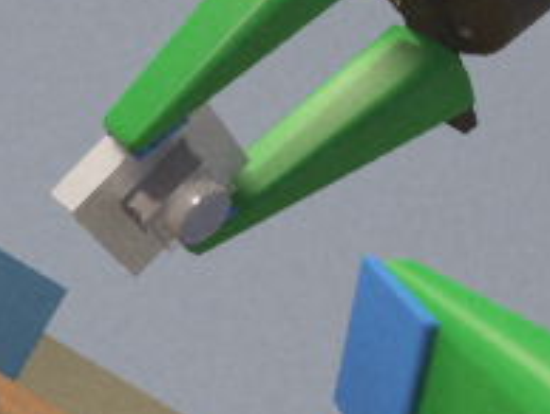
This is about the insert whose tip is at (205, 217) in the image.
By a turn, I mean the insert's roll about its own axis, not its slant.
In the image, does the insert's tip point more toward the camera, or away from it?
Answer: toward
